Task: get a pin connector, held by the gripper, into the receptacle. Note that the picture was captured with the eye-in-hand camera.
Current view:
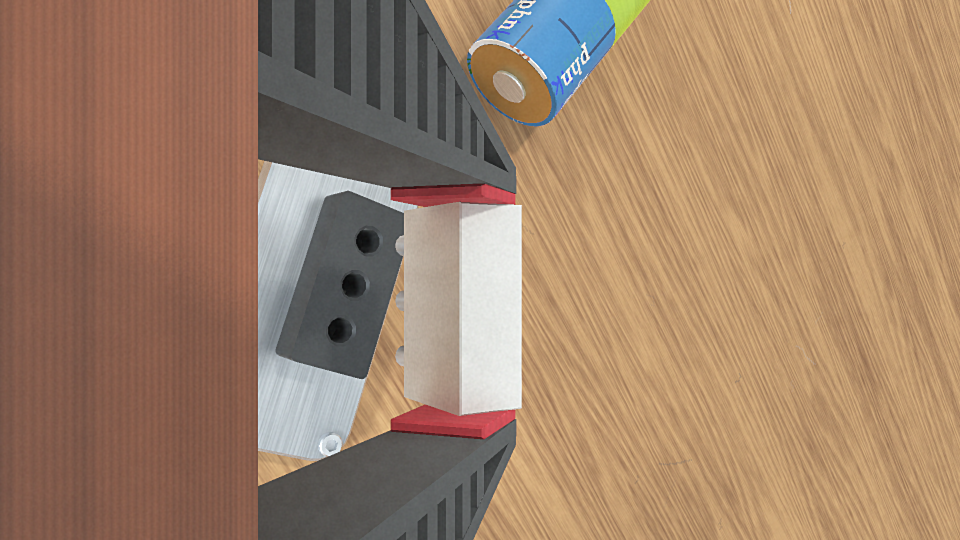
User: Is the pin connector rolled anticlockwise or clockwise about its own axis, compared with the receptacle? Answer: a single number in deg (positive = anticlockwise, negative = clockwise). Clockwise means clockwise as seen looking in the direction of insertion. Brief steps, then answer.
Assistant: Across its leading end, its midline runs from (405, 365) to (405, 235)
Matched to the receptacle, that would run from (386, 363) to (423, 239)
So it's rolled about 18° anticlockwise
So: 18

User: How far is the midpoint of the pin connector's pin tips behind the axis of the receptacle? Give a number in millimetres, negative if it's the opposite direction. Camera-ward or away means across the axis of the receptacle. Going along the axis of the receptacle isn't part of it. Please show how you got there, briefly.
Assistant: Leading end at (405, 300), receptacle at (355, 285)
Gap along the axis ≈ 31.0 mm
Pushed straight in, it lands at (352, 296)
Its miss has a component of 1.9 px toward the viewer
Scale that way ≈ 3.69 px/mm
Offset = 1.9 / 3.69 = 0.5 mm
So: -0.5

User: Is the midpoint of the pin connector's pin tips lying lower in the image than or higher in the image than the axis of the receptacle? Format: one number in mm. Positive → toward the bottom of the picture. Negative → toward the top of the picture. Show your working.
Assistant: Leading end at (405, 300), receptacle at (355, 285)
Gap along the axis ≈ 31.0 mm
Pushed straight in, it lands at (352, 296)
Its miss has a component of 11.0 px toward the bottom of the picture
Scale that way ≈ 3.92 px/mm
Offset = 11.0 / 3.92 = 2.8 mm
So: 2.8

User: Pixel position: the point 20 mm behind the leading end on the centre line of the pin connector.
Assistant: (449, 304)

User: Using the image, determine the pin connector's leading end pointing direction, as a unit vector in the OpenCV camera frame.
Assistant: [-0.52, 0.00, 0.85]

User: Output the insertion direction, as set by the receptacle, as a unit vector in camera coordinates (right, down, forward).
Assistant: [-0.52, 0.00, 0.85]

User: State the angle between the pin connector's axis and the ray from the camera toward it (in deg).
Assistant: 26

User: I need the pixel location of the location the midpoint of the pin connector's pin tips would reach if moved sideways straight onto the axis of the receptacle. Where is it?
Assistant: (408, 288)

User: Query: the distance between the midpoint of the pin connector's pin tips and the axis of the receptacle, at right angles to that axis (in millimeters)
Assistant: 2.9
